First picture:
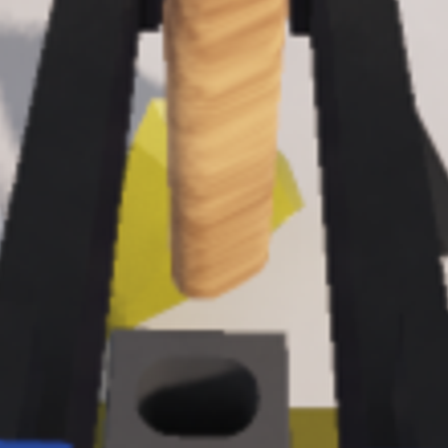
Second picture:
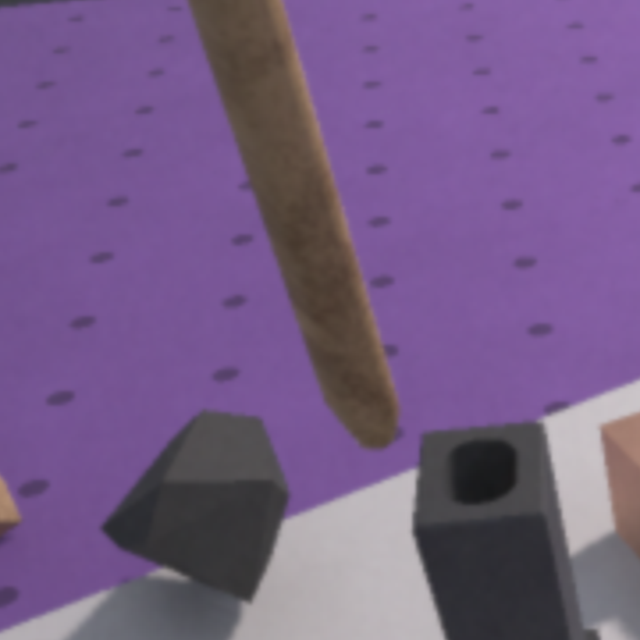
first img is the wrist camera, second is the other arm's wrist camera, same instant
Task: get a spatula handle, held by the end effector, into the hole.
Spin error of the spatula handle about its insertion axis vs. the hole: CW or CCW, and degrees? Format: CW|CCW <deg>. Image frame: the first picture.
CCW 29
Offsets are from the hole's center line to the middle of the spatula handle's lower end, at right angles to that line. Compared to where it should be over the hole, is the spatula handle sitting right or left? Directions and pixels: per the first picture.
right
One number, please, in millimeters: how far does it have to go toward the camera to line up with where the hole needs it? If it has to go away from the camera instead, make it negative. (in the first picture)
+12 mm
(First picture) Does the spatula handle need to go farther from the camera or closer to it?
Closer to the camera, by 12 mm.
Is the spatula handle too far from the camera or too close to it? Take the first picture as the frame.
Too far from the camera, by 12 mm.
